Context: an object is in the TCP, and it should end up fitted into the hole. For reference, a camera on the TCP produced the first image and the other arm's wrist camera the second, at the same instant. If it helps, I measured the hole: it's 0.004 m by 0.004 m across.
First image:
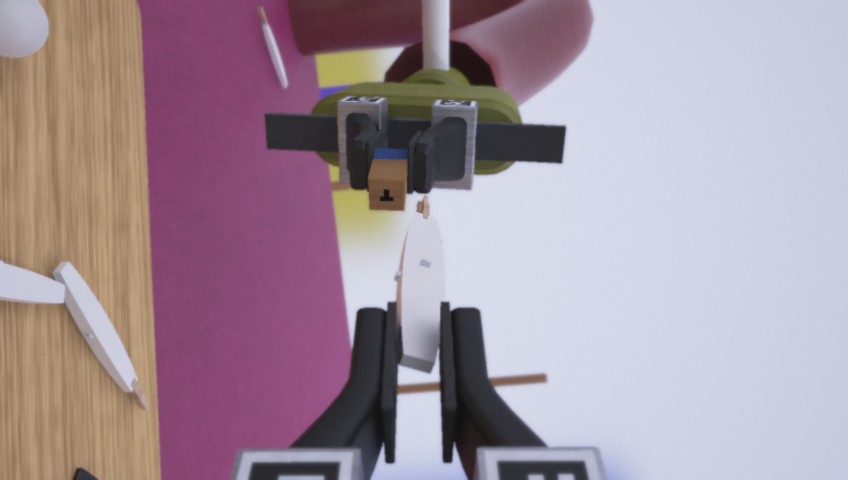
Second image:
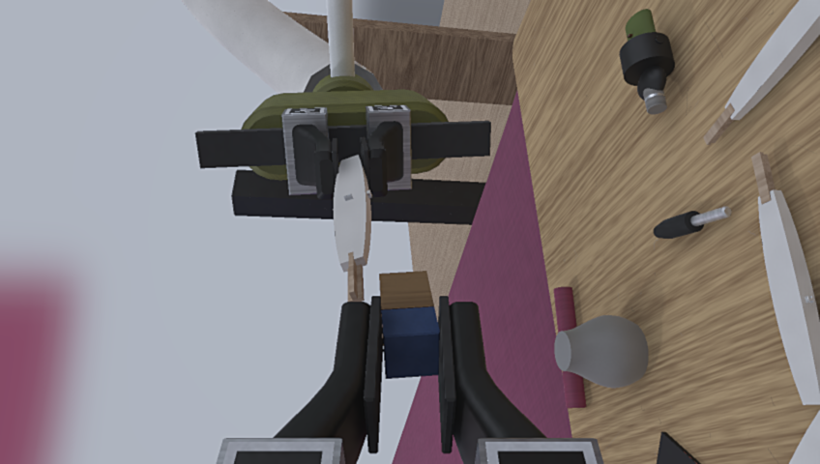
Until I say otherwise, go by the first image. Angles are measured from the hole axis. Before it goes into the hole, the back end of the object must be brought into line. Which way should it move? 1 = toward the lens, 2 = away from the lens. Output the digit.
2

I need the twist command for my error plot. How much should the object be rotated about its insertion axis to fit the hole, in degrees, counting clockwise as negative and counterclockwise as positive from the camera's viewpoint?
17.2°

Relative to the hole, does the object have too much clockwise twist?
Yes.

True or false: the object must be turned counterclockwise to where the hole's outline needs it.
True

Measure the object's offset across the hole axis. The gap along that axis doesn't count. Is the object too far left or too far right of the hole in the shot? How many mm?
Right, 12 mm

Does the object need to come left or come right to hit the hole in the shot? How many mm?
Left, 12 mm

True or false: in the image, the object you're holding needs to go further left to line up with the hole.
True
